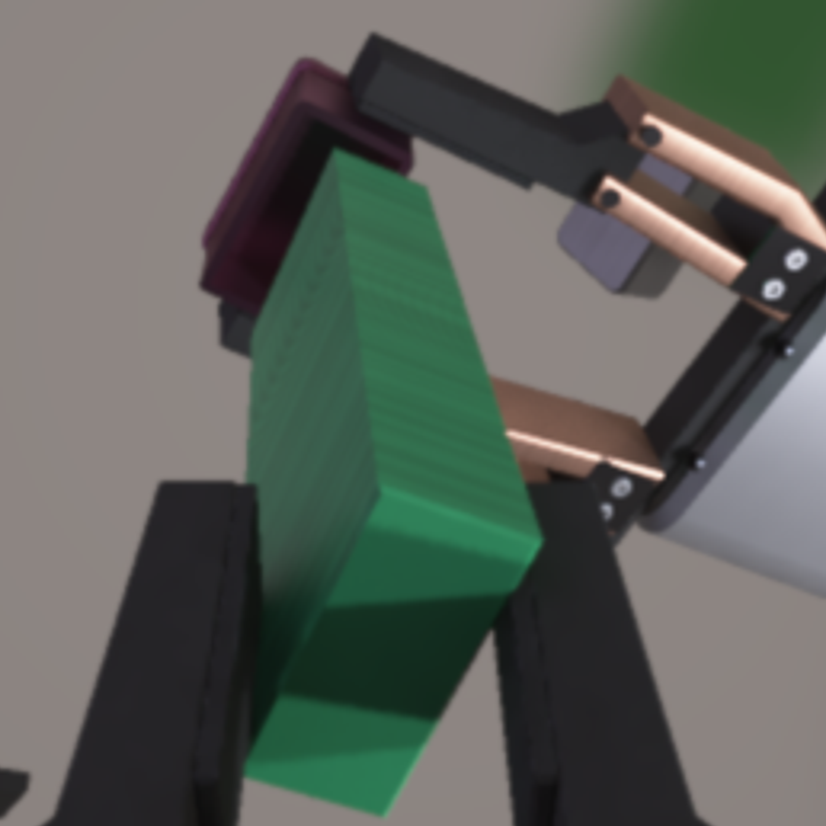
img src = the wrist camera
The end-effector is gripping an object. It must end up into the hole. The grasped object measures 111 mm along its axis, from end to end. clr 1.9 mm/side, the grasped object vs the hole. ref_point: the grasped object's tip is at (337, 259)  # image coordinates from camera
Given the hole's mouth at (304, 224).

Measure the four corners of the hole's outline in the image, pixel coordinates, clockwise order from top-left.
(305, 112), (403, 162), (304, 327), (210, 283)
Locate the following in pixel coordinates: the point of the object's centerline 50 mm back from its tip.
(351, 386)
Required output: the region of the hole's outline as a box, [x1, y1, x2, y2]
[210, 112, 403, 327]
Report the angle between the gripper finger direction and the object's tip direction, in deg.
7 degrees
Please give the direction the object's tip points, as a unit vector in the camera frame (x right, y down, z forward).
[-0.08, -0.39, 0.92]
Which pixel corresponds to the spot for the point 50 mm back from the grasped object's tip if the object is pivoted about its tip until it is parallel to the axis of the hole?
(335, 410)
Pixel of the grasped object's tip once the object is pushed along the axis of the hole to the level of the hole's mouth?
(338, 200)
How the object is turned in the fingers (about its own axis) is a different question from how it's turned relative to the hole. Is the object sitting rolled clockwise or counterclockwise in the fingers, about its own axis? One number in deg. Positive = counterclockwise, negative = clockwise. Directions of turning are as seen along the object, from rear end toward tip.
-24
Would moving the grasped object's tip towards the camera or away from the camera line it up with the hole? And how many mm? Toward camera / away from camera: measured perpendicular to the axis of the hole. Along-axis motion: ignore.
Away, 5.5 mm
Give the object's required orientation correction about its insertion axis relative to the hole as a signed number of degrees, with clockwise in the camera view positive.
5°
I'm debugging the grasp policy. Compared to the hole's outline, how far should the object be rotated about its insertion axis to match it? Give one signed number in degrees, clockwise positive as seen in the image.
5°
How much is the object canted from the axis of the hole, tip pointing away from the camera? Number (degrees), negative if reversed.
+4
